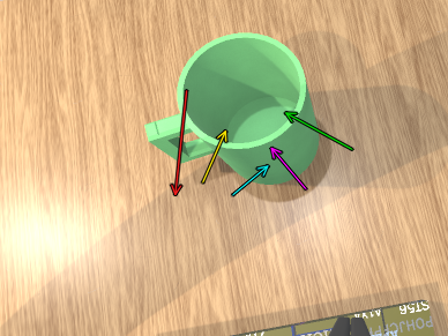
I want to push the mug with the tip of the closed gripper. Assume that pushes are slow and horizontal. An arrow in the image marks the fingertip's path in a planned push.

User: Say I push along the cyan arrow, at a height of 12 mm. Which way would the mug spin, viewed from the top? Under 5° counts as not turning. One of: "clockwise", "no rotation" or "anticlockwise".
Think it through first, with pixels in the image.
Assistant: The push goes from (232, 194) to (267, 166).
In the image, it goes mostly right.
The center of mass is at (253, 123). Projected to the push's height, it's at (260, 134).
The push's line passes below the center of mass.
Pushing right, below the center of mass, turns it counterclockwise.
Answer: anticlockwise
